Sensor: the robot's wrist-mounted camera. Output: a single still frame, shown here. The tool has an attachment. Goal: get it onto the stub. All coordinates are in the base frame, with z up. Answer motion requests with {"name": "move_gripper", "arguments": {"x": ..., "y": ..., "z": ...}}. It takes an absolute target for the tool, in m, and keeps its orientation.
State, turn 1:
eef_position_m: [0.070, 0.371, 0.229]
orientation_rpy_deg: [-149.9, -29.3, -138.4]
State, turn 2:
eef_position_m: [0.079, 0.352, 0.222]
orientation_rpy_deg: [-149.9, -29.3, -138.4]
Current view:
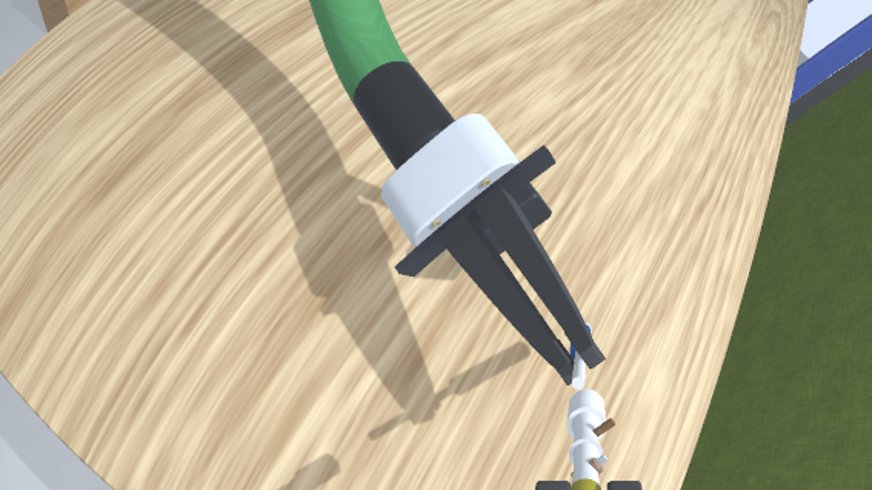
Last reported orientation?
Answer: [-149.9, -29.3, -138.4]
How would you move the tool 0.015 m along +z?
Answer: {"name": "move_gripper", "arguments": {"x": 0.079, "y": 0.352, "z": 0.237}}
